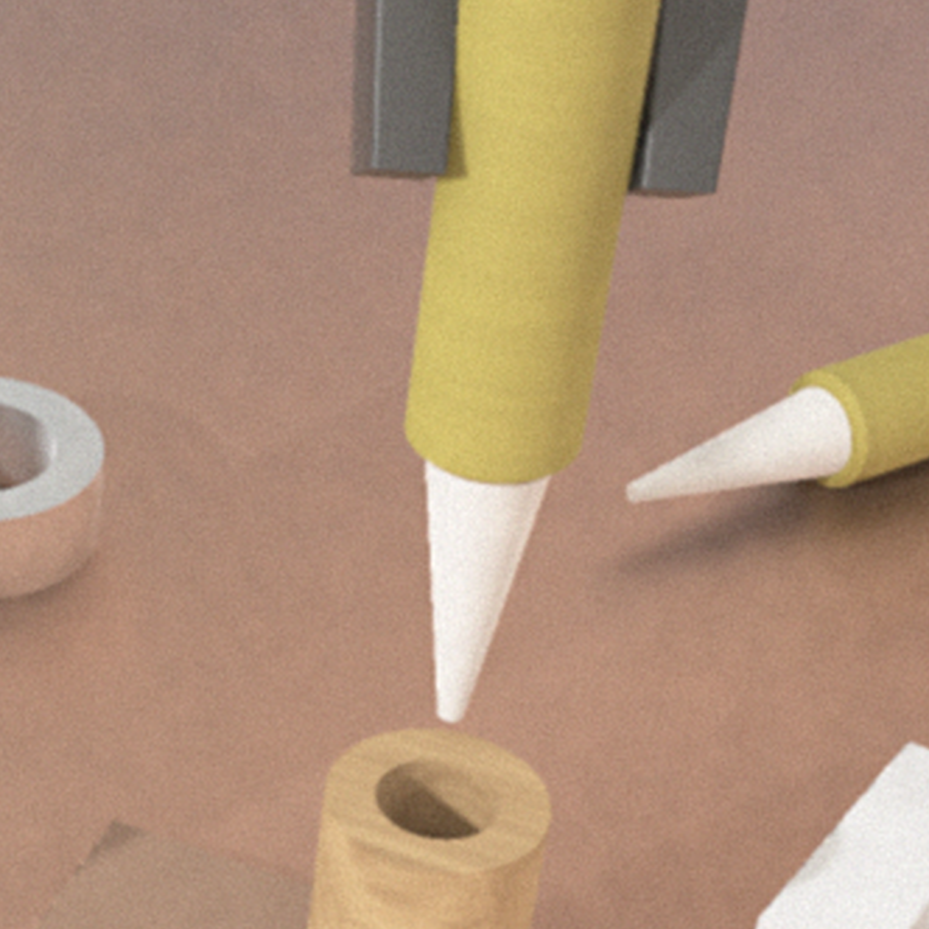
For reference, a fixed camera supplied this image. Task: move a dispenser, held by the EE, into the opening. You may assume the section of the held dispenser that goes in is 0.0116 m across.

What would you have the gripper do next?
It's lined up and straight, so push it straight in.
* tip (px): [450, 713]
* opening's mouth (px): [437, 799]
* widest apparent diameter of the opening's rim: 127 px
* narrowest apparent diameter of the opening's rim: 79 px
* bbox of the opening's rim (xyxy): [374, 759, 501, 840]
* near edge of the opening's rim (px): [431, 839]
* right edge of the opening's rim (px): [500, 808]
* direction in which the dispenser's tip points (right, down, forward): [-0.01, 0.76, 0.65]
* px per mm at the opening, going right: 10.5
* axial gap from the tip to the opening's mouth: 10.5 mm
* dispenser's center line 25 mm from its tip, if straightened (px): [483, 493]
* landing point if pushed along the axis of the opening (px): [437, 799]
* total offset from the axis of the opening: 0.0 mm
